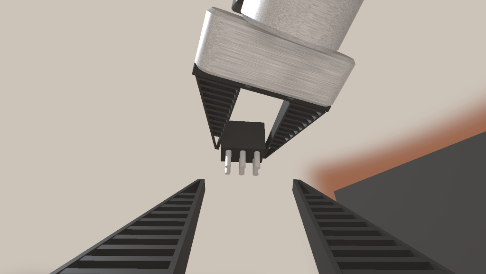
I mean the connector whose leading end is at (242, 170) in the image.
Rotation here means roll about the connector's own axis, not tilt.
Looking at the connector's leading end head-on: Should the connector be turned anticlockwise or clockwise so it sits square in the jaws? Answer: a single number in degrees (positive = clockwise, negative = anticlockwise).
+15.6
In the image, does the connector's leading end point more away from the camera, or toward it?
Toward
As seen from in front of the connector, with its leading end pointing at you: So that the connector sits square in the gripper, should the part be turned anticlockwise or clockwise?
Clockwise
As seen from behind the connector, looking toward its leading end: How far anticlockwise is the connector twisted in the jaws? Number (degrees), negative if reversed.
-15.6
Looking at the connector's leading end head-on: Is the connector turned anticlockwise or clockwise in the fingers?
Anticlockwise
